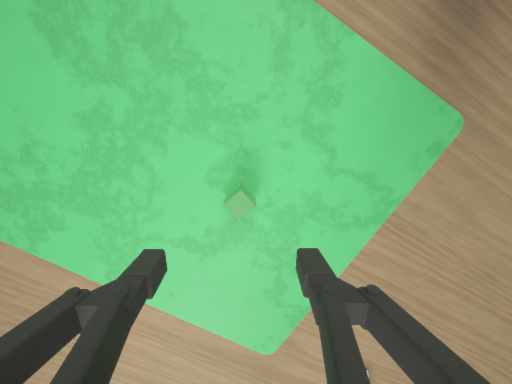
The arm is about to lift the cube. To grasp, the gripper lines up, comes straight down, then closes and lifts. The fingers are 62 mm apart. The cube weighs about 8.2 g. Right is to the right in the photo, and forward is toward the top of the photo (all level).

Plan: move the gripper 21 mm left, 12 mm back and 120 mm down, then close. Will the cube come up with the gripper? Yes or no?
No

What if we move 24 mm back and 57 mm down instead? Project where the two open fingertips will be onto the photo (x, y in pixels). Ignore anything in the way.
(196, 243) and (281, 242)

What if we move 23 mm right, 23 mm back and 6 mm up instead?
(216, 308) and (343, 307)

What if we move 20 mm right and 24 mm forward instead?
(206, 213) and (343, 213)

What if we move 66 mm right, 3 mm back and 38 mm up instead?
(327, 330) and (506, 328)

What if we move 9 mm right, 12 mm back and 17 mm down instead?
(194, 259) and (305, 258)

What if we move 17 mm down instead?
(176, 242) and (290, 241)

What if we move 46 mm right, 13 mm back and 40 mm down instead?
(260, 240) and (355, 239)

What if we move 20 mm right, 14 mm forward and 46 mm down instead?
(219, 198) and (316, 197)
